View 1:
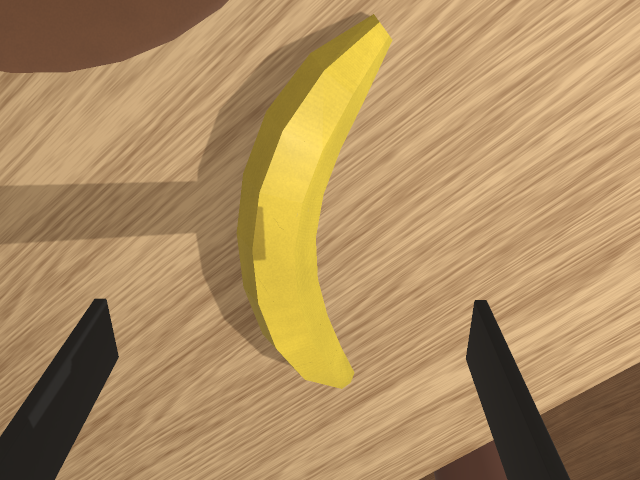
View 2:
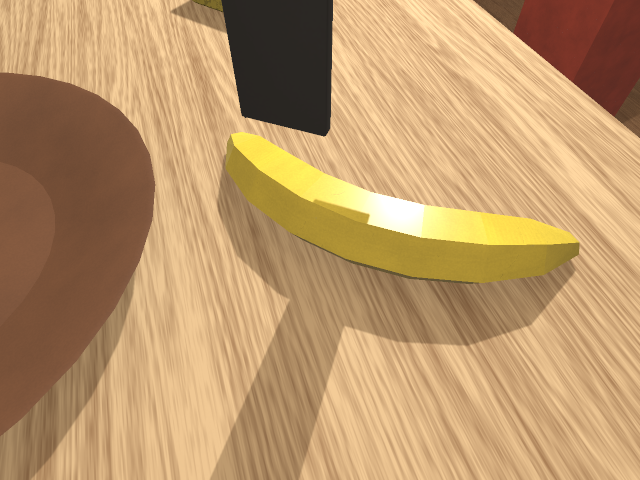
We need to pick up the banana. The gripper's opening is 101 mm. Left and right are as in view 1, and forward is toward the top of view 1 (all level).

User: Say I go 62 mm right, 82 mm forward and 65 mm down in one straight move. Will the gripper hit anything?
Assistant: No
